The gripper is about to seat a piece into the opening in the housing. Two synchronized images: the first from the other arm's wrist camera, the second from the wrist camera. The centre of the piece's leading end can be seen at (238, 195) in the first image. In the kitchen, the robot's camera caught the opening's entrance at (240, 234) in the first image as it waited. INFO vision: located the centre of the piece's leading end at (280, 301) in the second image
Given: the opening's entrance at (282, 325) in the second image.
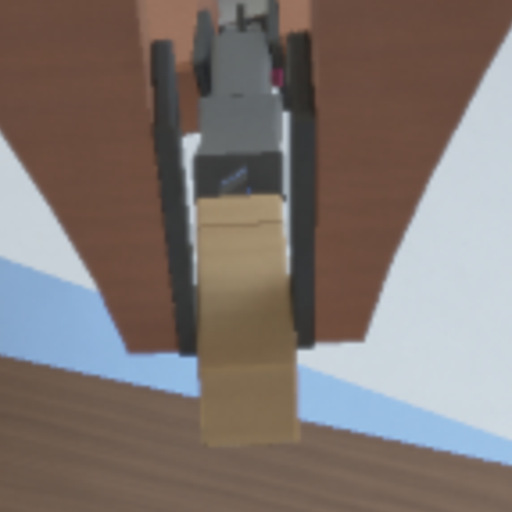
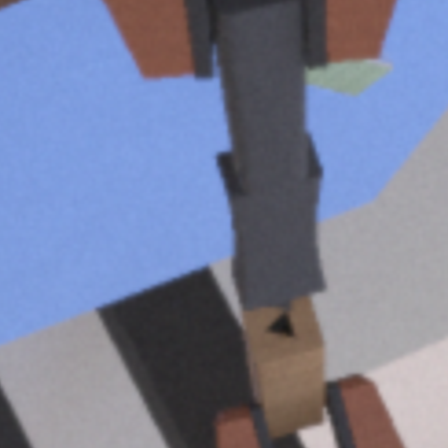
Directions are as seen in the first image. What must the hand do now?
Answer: Swing the piece's tail end 7.9 degrees nearer to the camera, pivoting on its tip. Then slide it straight in.
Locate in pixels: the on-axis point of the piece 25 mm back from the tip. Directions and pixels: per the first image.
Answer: (240, 133)
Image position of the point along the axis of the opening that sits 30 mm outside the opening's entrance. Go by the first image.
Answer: (234, 121)
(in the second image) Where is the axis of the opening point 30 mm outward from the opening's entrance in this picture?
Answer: (274, 235)
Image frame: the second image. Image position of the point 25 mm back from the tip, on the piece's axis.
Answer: (271, 194)
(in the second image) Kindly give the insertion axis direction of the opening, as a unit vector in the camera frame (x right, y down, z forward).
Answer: [0.04, 0.26, 0.97]
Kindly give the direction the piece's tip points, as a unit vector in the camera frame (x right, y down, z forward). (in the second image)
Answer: [0.05, 0.39, 0.92]
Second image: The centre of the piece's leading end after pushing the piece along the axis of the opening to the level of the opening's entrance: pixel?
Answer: (282, 327)
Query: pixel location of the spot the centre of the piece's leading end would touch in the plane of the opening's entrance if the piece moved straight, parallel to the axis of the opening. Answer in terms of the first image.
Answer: (240, 233)
